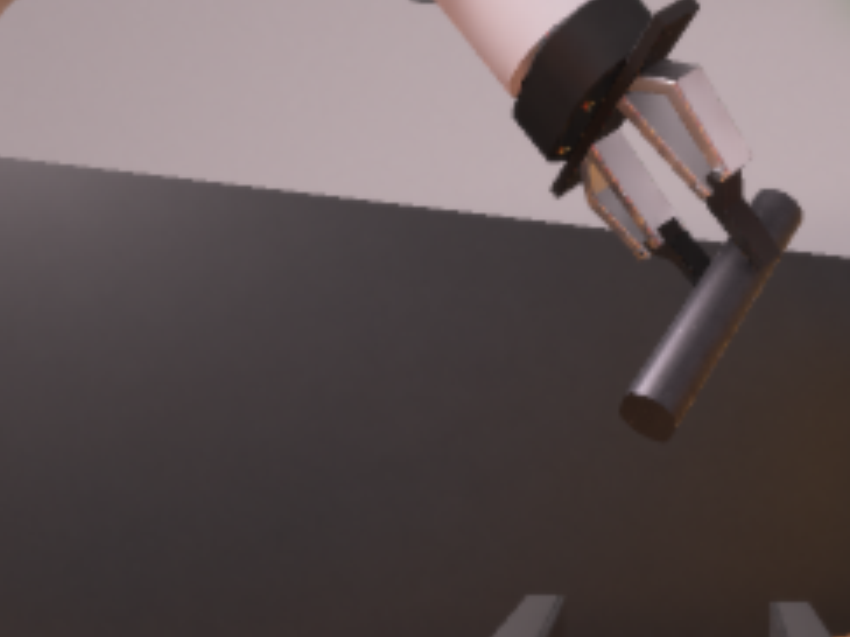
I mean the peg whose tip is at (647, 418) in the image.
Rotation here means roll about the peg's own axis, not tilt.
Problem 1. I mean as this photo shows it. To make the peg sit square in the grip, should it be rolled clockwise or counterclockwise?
Clockwise
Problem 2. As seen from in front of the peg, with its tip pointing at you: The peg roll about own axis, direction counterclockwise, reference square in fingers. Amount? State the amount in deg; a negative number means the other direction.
14
